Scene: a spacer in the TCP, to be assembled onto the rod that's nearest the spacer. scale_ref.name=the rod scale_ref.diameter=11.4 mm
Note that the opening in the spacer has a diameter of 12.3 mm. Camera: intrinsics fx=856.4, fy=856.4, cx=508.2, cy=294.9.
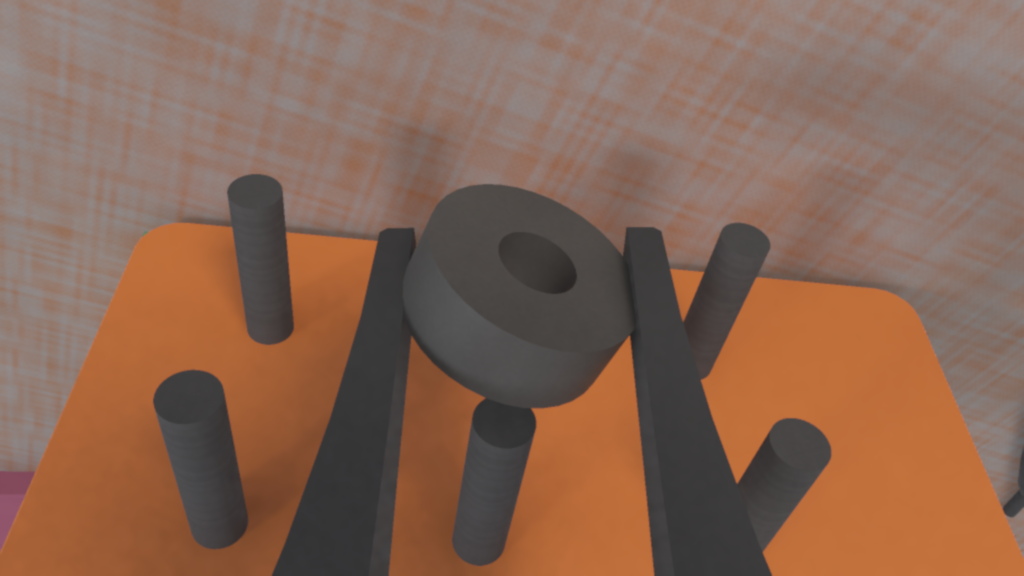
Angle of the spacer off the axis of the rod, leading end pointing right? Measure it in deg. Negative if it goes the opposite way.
-15
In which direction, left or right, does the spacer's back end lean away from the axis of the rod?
Right
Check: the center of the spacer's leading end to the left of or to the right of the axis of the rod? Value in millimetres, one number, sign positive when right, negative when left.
-3
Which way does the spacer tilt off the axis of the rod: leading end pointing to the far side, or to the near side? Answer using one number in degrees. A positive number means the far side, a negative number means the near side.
-6
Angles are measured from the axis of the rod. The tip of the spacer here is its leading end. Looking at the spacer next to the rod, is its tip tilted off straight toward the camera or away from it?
Its tip is tilted off toward the camera.
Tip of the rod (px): (504,420)
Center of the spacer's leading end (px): (503,320)
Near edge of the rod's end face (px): (499,447)
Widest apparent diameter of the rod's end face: 65 px
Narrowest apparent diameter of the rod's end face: 53 px
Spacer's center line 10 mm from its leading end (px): (530,275)
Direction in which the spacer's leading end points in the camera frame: [-0.39, 0.67, 0.63]
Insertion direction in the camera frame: [-0.13, 0.68, 0.72]
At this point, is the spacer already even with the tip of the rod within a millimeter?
No
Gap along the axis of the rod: 26 mm
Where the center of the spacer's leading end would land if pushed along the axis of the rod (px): (484,419)
